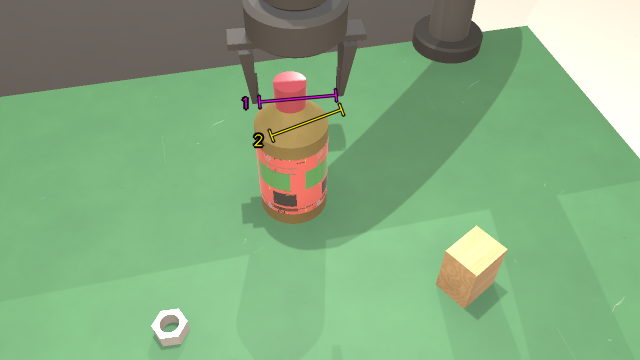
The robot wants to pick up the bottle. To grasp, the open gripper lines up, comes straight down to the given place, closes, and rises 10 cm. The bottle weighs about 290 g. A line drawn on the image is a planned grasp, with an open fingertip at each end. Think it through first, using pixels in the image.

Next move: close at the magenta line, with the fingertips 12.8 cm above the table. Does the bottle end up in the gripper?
Open fingertips: (259, 102) and (336, 95)
Way in: clear.
The fingers overlap it by 2.1 cm from their tips.
Width at the pads: 2.8 cm
Once gripped, the pads press on it about 5° from head-on.
Weight: about 290 g
Center of mass: (292, 156), 0.3 cm horizontally from the middle of where it's gripped
The pads can hold that.
Answer: Yes.
